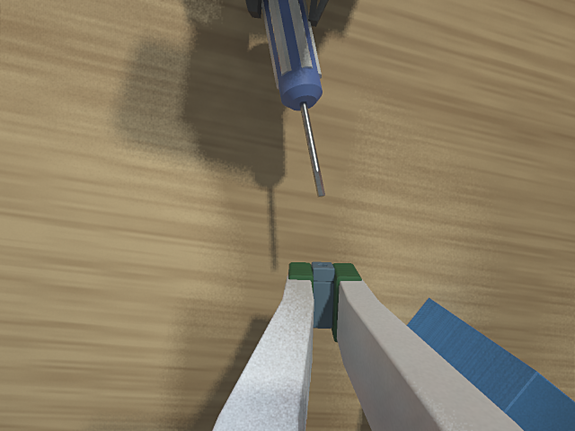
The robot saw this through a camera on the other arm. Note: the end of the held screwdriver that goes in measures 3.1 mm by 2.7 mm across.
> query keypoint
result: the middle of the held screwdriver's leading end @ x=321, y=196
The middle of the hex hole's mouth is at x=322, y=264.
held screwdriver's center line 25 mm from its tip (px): x=309, y=137
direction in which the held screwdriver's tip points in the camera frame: [0.17, 0.97, -0.15]
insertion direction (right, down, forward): [-0.02, 0.99, 0.13]
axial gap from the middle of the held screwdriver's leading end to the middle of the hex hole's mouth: 25.8 mm
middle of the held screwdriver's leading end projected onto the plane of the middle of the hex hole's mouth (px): x=319, y=260
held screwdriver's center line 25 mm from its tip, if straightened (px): x=323, y=131
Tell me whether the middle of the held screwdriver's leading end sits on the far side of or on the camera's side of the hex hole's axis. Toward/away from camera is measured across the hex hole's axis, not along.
far side
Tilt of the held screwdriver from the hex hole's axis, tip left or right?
right
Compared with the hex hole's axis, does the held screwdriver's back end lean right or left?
left
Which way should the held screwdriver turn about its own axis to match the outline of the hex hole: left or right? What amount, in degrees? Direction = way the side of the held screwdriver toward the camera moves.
Unclear from this view: probably between 38 degrees left and 20 degrees right. I'd look again from closer, or from another side.
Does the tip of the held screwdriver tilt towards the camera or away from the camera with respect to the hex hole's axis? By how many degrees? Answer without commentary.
15 degrees towards
